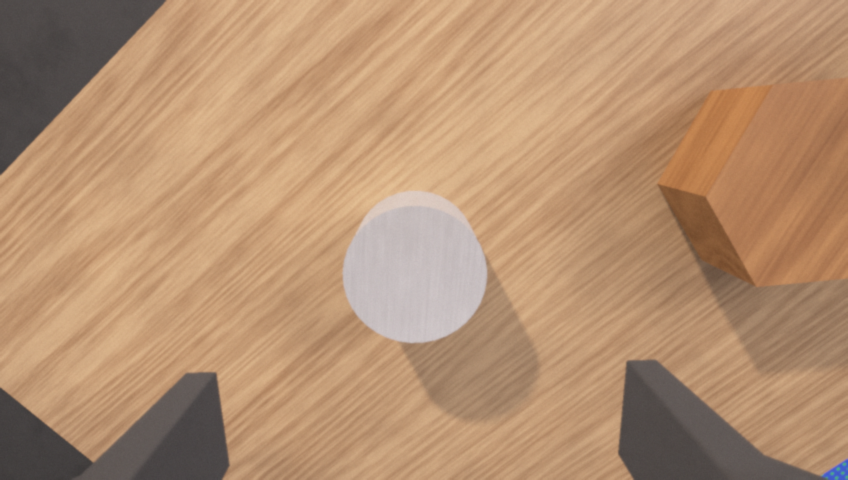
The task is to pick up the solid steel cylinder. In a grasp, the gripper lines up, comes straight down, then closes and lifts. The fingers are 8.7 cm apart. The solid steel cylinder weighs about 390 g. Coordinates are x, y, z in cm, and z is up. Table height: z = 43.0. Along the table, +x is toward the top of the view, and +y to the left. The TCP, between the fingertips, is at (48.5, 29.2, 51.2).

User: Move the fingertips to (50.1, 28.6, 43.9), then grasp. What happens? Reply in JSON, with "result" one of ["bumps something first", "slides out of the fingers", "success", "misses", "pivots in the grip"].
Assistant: {"result": "success"}

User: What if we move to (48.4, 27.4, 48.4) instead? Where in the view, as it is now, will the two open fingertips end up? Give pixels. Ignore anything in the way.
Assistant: (328, 359) and (642, 350)

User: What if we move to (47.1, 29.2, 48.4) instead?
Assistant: (267, 400) and (575, 392)

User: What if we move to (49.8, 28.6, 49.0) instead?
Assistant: (275, 319) and (613, 310)

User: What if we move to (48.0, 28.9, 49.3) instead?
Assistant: (264, 388) and (598, 378)

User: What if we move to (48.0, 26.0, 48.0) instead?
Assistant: (381, 365) and (683, 356)
